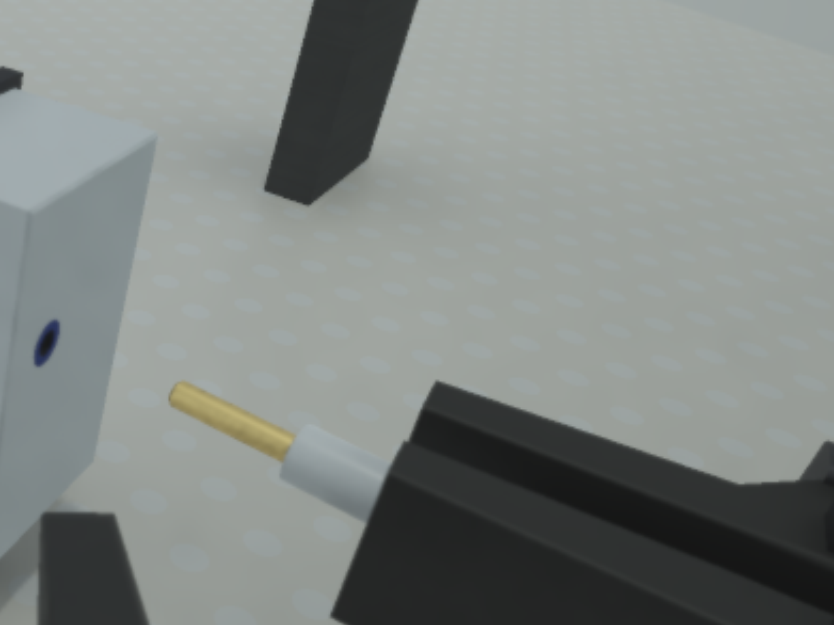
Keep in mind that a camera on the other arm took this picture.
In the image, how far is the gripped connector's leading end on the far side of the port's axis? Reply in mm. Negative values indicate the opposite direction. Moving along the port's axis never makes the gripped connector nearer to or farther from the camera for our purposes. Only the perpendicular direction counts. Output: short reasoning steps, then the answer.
Tip at (174, 391), port at (46, 343)
Gap along the axis ≈ 19.5 mm
Pushed straight in, it lands at (50, 340)
Its miss has a component of 2.4 px farther from the camera
Scale that way ≈ 2.53 px/mm
Offset = 2.4 / 2.53 = 0.9 mm
Answer: 0.9
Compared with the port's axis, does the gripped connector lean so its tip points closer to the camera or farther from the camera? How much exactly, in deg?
farther, 6 deg
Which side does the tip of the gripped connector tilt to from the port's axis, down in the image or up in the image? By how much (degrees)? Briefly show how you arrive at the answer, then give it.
Tip at (174, 391)
20 mm back along its center line: (310, 459)
If it were straight, that would be at (316, 451)
The difference has a component of 9.9 px down in the image
At about 7.86 px/mm, that's 9.9 / 7.86 = 1.3 mm
Its back end leans asin(1.3 / 20) = 4° that way, so its tip points up in the image
Answer: up, 4 deg
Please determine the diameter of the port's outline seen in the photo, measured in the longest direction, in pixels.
29 px
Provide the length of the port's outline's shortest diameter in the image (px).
11 px
